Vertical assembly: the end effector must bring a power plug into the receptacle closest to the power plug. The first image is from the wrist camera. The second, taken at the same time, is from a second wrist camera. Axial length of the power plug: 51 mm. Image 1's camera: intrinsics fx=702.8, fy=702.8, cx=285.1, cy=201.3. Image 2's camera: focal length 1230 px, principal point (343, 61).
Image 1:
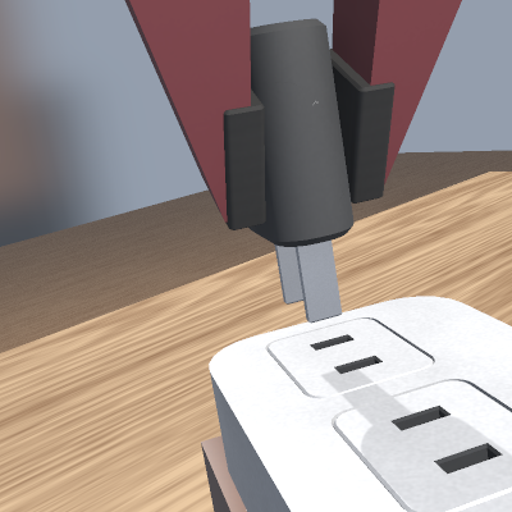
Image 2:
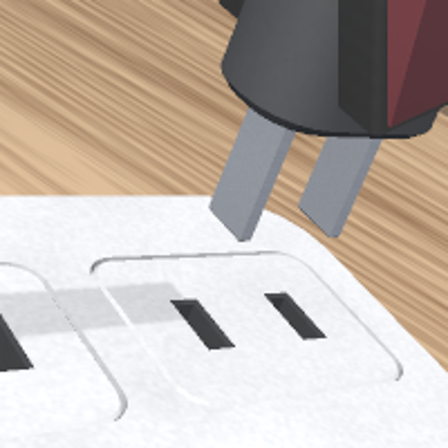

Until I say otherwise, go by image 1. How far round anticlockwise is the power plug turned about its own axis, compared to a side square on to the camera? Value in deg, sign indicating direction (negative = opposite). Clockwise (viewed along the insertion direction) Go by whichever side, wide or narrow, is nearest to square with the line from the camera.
18.1
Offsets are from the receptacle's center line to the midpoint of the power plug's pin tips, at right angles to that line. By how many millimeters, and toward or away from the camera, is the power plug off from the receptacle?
0.6 mm away from the camera.
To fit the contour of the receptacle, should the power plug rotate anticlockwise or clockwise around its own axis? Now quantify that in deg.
0.8 deg clockwise
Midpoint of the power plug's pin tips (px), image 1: (312, 309)
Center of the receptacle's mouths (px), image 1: (344, 352)
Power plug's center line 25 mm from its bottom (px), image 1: (291, 178)
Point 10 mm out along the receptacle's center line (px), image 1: (337, 302)
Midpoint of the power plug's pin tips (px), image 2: (273, 225)
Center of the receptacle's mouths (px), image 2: (250, 319)
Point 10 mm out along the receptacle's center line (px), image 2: (283, 242)
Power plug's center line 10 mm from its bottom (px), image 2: (307, 146)
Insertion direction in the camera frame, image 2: [-0.37, 0.88, 0.31]
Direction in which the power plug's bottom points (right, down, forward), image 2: [-0.37, 0.88, 0.31]
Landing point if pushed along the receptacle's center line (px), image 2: (244, 294)
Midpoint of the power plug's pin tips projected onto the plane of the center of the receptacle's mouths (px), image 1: (319, 355)
